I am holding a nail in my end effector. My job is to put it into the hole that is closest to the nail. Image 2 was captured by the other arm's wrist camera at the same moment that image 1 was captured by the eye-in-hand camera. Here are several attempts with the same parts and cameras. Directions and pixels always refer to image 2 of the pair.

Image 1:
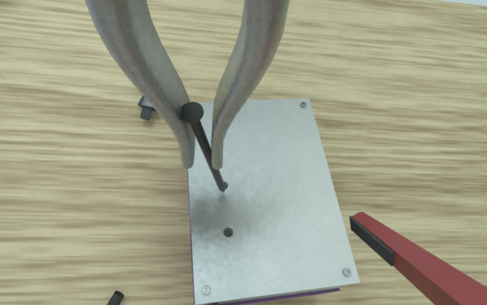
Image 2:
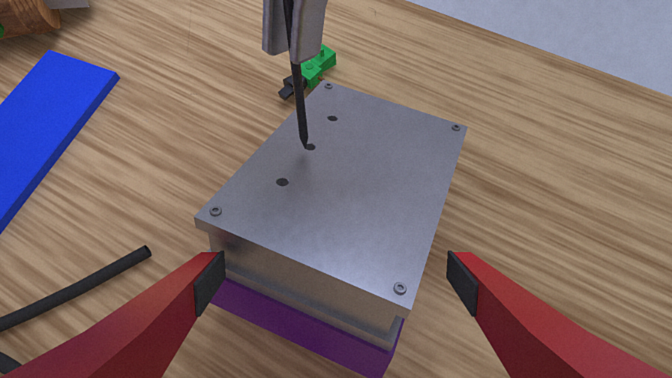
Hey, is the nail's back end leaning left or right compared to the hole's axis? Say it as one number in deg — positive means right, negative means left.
-10
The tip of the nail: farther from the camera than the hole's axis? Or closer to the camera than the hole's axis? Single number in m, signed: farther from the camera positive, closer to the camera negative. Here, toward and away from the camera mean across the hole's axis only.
-0.0040

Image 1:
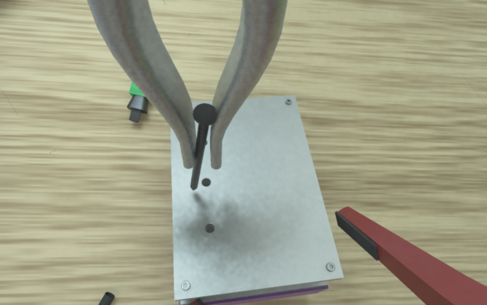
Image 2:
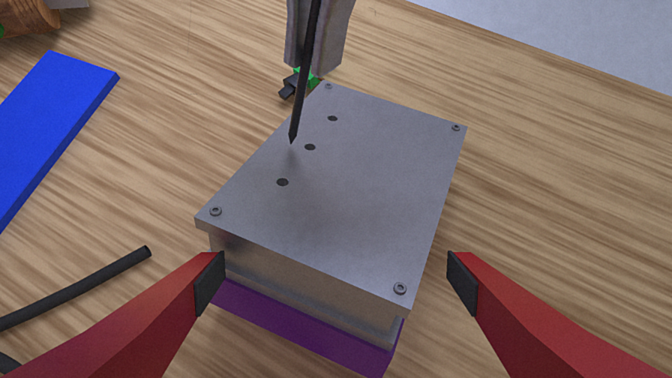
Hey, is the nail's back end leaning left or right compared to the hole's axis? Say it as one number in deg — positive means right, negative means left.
6
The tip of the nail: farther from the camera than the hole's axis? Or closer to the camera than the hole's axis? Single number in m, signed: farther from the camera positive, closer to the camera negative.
-0.0015

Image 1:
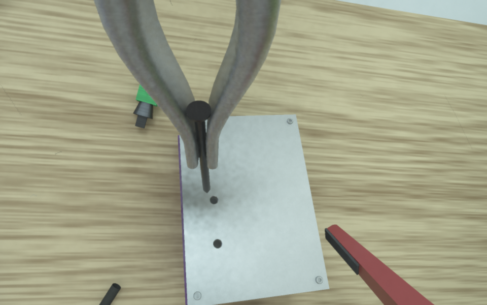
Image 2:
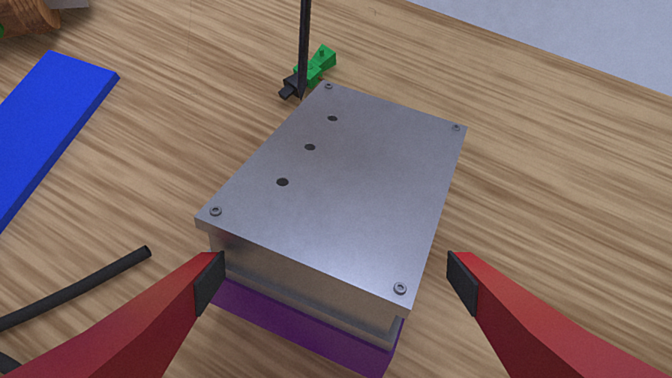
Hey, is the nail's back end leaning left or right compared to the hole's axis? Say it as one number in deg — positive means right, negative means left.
-1
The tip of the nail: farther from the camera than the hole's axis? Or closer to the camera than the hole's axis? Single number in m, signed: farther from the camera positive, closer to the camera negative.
0.0014

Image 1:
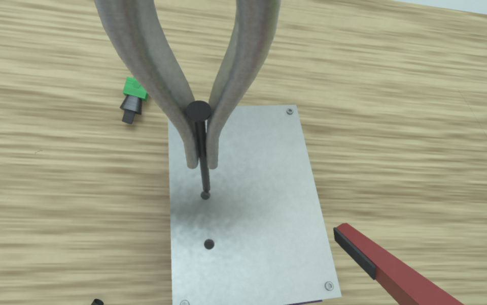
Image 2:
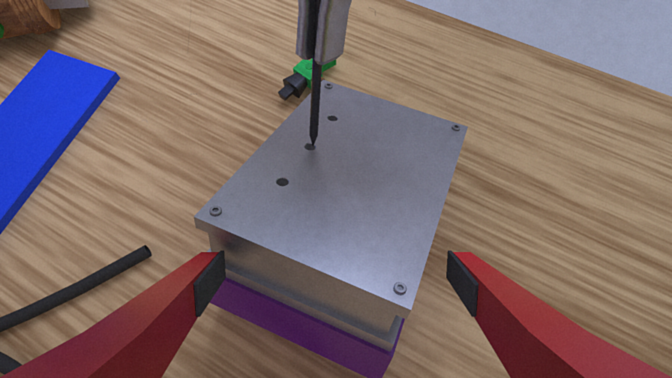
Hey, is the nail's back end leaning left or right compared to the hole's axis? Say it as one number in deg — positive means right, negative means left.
-2
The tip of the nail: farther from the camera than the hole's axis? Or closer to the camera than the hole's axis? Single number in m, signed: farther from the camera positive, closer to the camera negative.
0.0008
